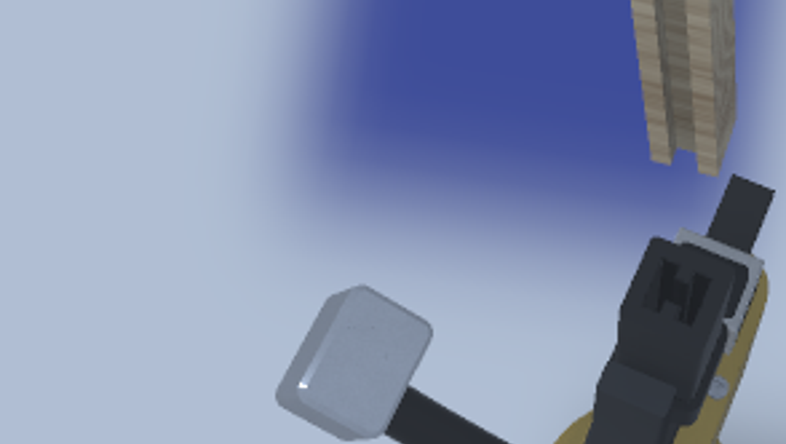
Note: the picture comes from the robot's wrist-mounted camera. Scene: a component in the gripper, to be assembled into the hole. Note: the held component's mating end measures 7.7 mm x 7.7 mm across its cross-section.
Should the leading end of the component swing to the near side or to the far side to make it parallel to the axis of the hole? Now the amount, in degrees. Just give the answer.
far side, 1°
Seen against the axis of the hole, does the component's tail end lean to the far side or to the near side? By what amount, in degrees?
far side, 1°
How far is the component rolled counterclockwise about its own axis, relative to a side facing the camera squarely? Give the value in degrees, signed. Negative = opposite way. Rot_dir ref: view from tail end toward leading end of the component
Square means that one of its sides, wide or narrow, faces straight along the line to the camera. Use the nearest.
-21
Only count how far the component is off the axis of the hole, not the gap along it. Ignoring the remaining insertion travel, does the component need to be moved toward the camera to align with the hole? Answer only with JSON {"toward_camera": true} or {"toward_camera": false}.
{"toward_camera": false}
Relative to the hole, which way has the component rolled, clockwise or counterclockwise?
counterclockwise
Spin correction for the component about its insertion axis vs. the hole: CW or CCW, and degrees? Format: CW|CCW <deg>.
CW 5
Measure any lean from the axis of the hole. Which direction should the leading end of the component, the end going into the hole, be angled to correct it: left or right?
left
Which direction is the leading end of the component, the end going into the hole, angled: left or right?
right
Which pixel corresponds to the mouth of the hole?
(677, 291)
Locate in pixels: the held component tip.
(694, 139)
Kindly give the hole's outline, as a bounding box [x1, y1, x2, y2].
[643, 260, 711, 323]
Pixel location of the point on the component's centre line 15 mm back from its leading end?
(689, 73)
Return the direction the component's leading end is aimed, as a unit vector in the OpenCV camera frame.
[0.05, 0.53, 0.85]
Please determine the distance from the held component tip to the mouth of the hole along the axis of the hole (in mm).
69.8 mm
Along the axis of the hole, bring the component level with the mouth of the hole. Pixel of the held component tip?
(665, 331)
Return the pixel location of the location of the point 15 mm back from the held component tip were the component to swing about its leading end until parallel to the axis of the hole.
(703, 78)
